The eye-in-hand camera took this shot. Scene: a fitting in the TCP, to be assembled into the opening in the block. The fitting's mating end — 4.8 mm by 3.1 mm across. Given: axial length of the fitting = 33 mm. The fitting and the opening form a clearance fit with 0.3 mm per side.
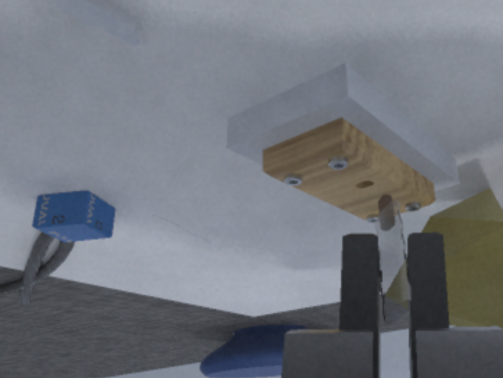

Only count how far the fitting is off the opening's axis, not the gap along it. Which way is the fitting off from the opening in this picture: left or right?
right

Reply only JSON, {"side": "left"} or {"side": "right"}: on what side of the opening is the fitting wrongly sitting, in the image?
{"side": "right"}

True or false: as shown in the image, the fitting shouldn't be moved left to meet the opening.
False

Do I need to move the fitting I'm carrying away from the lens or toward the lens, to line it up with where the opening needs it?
I need to move it away from the lens.

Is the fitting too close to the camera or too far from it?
Too close

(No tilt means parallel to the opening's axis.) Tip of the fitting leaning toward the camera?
No

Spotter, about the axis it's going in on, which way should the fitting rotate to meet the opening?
Clockwise
